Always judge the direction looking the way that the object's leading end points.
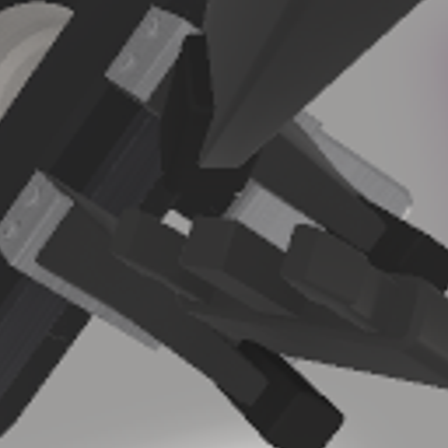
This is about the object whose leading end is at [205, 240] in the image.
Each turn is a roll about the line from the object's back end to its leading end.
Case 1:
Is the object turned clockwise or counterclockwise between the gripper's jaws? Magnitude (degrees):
24° clockwise
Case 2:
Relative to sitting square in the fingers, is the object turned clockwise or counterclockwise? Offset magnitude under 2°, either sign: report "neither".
Clockwise
